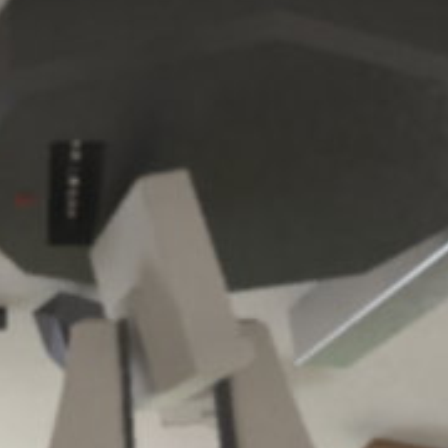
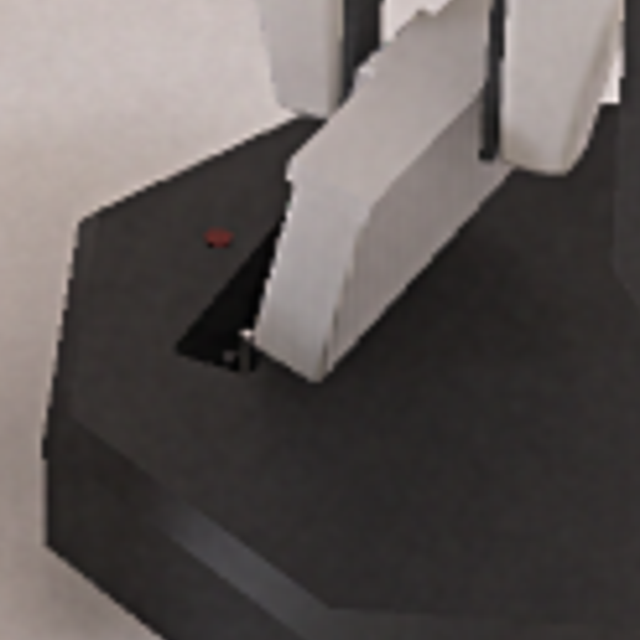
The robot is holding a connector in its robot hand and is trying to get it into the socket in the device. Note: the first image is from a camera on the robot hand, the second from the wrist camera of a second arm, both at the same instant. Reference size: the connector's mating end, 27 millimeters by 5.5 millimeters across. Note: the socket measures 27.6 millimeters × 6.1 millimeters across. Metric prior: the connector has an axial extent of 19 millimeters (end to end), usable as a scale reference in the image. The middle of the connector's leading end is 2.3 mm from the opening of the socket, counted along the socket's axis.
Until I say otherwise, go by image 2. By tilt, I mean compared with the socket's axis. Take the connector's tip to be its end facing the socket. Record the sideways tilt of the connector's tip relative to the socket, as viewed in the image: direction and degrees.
Left, 9°
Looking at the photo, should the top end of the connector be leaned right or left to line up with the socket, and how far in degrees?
Left, 9°
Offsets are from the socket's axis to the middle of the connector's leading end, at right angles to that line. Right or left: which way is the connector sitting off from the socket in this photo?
right
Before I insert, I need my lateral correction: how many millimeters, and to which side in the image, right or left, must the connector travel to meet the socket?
6.5 mm, left
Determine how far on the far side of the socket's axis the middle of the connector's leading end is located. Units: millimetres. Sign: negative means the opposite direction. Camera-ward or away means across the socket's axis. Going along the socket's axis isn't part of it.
-1.7
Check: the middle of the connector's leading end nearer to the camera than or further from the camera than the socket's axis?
nearer
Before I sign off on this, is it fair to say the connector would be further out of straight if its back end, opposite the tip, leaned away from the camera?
No
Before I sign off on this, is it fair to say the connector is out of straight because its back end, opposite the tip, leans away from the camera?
No
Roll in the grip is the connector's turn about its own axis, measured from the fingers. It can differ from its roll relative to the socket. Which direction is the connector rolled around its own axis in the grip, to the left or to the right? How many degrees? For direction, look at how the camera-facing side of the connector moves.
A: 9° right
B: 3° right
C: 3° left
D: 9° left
D
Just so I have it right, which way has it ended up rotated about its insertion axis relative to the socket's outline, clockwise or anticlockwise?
Clockwise
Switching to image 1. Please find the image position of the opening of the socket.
(73, 198)
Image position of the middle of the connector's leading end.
(133, 213)
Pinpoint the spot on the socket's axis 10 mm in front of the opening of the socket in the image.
(76, 282)
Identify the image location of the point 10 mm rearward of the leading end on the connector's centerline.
(158, 300)
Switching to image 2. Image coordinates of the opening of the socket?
(292, 262)
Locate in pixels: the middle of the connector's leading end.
(384, 255)
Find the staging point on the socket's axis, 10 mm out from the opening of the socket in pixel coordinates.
(295, 146)
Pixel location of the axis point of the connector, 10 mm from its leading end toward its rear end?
(414, 160)
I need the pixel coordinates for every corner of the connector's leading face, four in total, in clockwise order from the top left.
(447, 134), (512, 171), (316, 386), (248, 344)
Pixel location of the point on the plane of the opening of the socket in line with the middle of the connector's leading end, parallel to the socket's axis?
(383, 280)
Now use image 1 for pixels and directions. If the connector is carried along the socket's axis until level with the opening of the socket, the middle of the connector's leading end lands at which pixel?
(131, 195)
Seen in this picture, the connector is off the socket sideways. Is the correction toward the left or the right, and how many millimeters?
Toward the left, 6.7 mm
